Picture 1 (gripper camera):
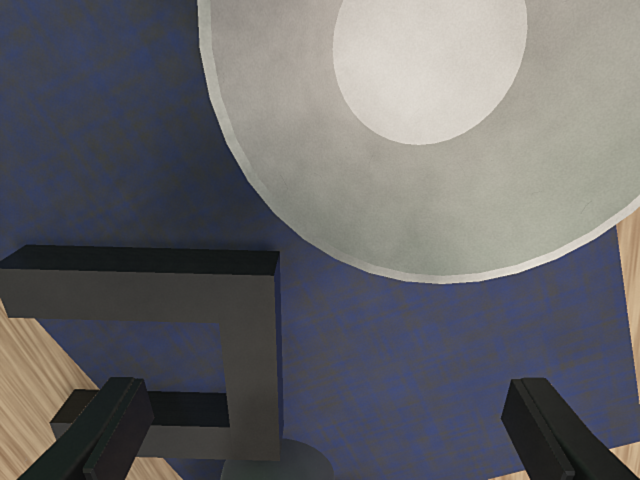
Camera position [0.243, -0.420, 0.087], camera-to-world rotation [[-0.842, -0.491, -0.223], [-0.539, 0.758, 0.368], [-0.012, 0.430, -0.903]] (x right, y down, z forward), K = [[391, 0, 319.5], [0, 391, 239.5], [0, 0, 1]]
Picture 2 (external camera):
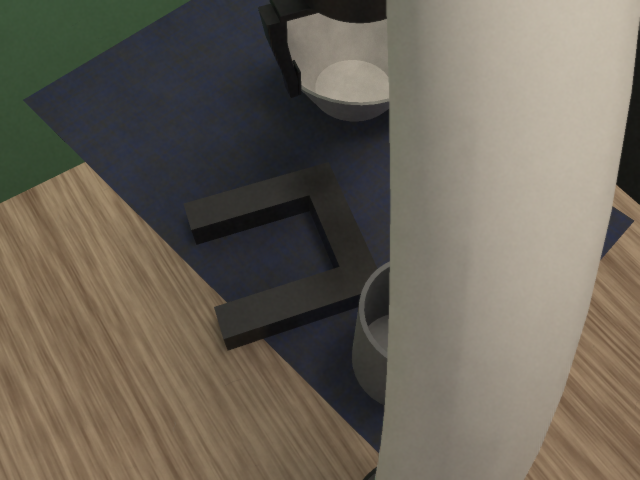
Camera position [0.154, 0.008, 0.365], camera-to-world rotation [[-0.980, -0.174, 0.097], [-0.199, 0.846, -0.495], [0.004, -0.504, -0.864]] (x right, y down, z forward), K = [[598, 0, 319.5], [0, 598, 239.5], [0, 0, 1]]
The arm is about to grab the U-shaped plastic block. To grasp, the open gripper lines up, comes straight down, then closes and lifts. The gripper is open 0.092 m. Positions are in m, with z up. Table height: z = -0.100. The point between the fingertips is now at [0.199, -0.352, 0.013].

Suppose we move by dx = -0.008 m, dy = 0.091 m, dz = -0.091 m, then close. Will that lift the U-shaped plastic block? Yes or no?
Yes

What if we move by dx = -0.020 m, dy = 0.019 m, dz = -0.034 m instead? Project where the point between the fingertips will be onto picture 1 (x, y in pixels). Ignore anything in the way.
[343, 379]

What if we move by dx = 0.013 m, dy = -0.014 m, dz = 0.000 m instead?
[314, 341]

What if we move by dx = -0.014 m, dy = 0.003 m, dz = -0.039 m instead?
[353, 331]

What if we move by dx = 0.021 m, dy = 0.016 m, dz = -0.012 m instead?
[233, 369]

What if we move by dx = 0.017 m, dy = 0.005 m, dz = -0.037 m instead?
[274, 299]

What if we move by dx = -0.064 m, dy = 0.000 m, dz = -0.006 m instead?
[500, 465]

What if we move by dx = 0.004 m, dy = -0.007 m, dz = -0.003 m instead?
[326, 365]

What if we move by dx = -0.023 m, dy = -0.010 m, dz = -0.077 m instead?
[382, 267]
